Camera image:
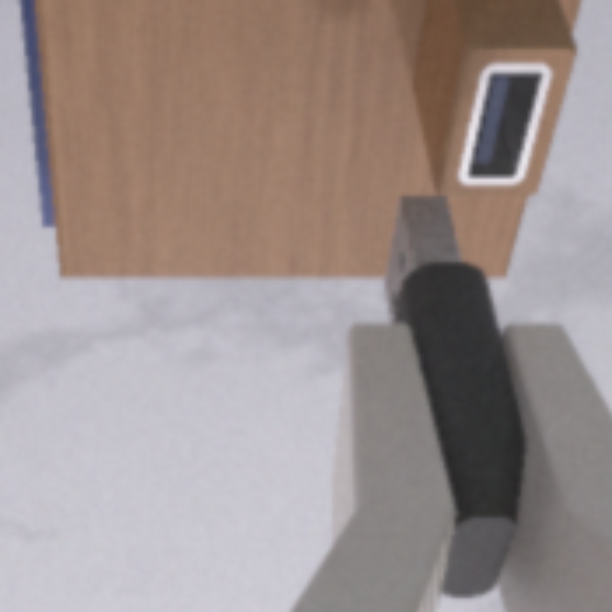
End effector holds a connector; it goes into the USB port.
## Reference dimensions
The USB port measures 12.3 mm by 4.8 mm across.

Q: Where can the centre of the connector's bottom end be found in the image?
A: [414, 240]
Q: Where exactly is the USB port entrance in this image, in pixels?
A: [503, 126]
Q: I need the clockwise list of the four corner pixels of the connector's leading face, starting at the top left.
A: [399, 193], [447, 193], [428, 284], [383, 284]
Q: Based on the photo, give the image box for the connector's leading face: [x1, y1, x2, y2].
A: [383, 193, 447, 284]
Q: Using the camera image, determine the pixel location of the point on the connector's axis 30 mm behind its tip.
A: [463, 493]
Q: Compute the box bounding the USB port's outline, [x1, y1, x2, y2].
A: [465, 70, 544, 178]
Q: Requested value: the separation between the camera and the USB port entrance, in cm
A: 12.2 cm
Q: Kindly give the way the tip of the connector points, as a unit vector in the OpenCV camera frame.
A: [0.00, -0.74, 0.67]
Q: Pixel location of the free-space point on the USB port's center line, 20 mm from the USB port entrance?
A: [547, 278]
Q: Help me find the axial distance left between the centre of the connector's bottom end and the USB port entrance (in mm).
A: 3.2 mm
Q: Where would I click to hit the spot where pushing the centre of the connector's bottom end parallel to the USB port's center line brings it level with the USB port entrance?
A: [410, 218]
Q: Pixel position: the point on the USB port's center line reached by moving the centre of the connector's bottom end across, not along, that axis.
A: [509, 148]
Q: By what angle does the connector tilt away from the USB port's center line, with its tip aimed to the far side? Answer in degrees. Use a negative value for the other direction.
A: 0
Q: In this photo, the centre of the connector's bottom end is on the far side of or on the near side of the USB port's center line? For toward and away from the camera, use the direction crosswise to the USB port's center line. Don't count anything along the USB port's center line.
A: far side
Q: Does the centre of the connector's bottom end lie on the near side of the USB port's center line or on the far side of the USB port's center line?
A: far side
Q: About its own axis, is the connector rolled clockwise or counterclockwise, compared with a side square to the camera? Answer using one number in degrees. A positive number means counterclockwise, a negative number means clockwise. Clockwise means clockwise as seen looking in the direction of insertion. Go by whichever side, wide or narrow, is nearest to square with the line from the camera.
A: -16
